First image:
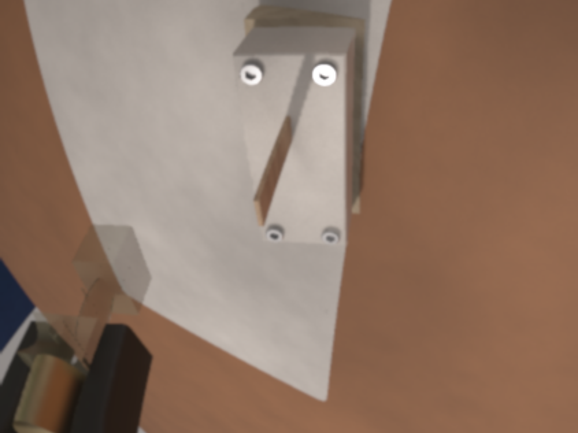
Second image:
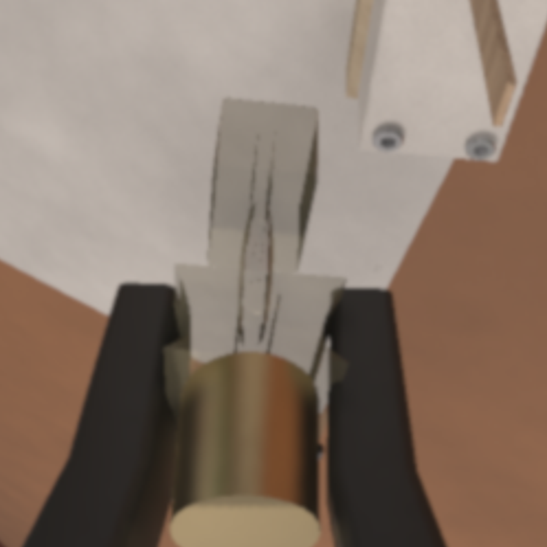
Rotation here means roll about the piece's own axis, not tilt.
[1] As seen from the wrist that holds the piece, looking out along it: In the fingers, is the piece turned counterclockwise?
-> no
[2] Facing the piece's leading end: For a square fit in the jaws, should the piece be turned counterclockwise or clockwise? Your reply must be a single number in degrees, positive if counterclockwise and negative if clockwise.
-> -9
